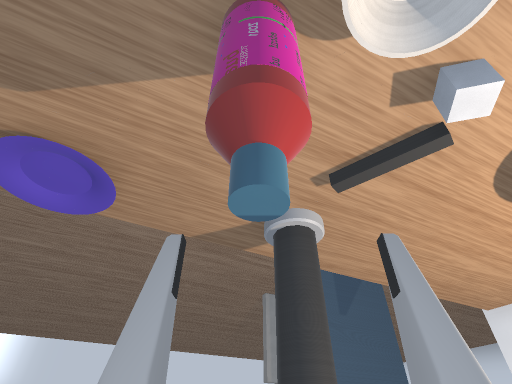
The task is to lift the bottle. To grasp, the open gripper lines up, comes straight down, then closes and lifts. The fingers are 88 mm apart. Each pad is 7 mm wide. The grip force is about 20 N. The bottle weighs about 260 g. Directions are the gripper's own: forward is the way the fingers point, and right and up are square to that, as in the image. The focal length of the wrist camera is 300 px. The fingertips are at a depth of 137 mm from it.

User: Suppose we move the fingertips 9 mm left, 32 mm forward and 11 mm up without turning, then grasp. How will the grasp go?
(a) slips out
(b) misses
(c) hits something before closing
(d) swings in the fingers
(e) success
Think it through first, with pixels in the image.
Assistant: Open fingertips: [172, 170] and [350, 168]
Their height above the table: 148 mm
Way in: clear.
The fingers overlap it by 22 mm from their tips.
Width at the pads: 27 mm
Once gripped, the pads press on it head-on.
Weight: about 260 g
Center of mass: [258, 82], 1 mm horizontally from the middle of where it's gripped
The pads can hold that.
Answer: e
